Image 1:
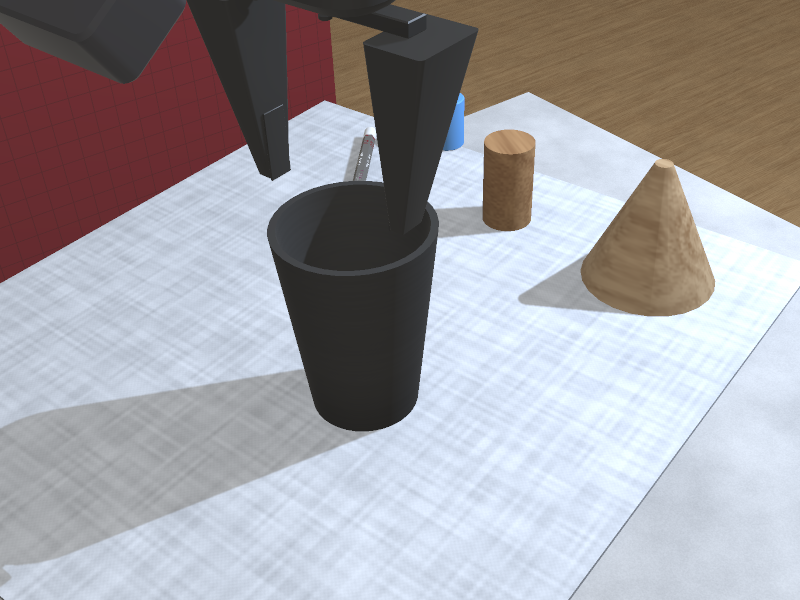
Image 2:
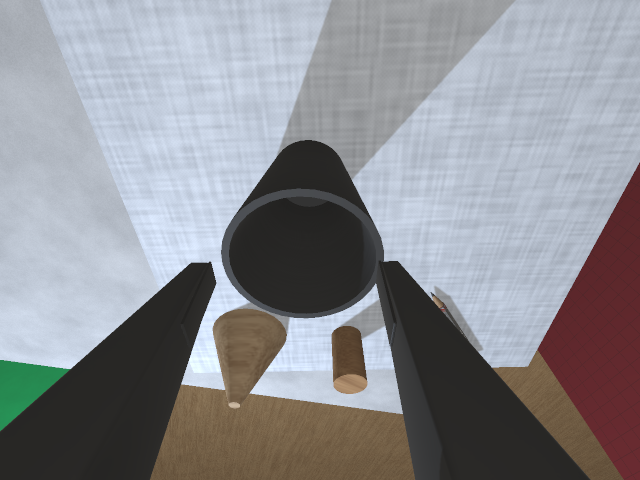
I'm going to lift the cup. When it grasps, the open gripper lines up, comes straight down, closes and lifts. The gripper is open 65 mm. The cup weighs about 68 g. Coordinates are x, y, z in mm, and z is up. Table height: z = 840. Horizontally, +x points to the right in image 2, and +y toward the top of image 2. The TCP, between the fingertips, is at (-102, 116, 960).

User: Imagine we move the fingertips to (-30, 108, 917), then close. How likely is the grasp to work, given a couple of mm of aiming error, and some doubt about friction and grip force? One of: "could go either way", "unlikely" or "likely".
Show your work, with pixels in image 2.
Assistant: Open fingertips: (376, 230) and (500, 229)
Their height above the table: 77 mm
Way in: a finger hits the cup at (383, 249).
Answer: unlikely

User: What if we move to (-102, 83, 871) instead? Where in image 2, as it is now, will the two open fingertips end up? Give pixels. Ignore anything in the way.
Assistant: (257, 226) and (353, 225)

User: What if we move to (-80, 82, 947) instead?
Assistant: (277, 309) and (410, 308)

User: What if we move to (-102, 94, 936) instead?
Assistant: (235, 275) and (365, 274)

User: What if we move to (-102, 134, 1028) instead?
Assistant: (101, 427) and (439, 425)

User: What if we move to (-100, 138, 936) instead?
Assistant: (223, 196) and (377, 195)

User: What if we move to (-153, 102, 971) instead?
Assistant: (82, 318) and (247, 317)

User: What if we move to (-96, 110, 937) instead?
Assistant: (241, 249) and (380, 249)

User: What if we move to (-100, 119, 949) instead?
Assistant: (224, 250) and (379, 249)
